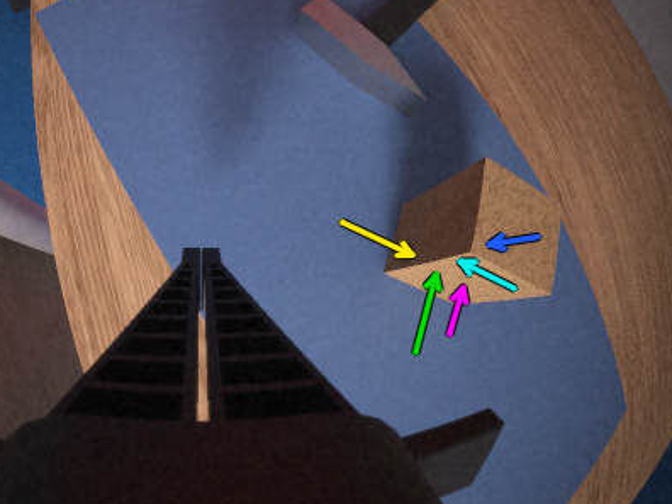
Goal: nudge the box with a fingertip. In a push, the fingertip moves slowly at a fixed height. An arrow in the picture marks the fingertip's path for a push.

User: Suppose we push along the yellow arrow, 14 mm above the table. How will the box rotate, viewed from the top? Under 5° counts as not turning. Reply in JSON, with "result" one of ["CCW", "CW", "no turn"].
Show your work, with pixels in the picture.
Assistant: The push goes from (342, 222) to (412, 255).
In the picture, it goes mostly right.
The center of mass is at (470, 243). Projected to the push's height, it's at (442, 252).
The push's line passes below the center of mass.
Pushing right, below the center of mass, turns it counterclockwise.
Answer: {"result": "CCW"}
